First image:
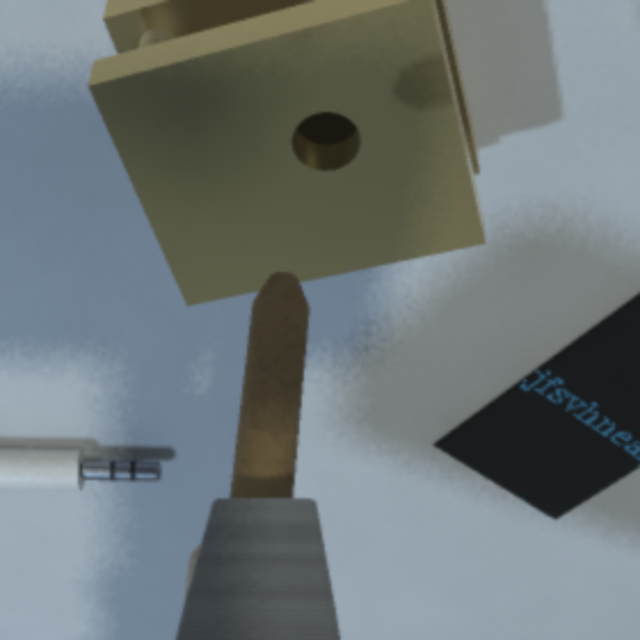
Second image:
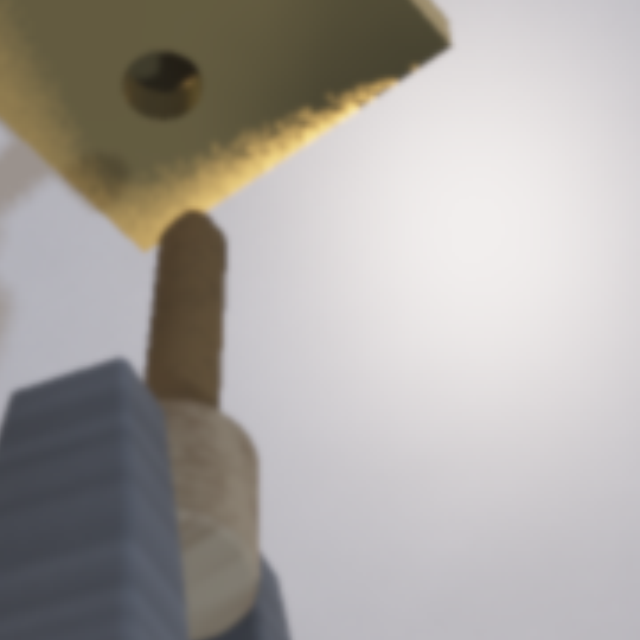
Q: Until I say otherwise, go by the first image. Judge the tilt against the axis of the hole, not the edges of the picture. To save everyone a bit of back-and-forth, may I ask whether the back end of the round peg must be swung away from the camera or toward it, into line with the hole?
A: Toward
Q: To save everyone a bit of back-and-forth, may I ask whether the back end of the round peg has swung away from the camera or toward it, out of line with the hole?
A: Away
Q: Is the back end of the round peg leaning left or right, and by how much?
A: Left, 2°
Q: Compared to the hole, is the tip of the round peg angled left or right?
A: Right.
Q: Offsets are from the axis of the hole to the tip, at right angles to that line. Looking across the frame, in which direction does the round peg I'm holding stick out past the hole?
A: To the left.
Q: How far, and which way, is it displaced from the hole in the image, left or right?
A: 4 mm left
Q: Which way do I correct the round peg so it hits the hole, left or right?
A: right
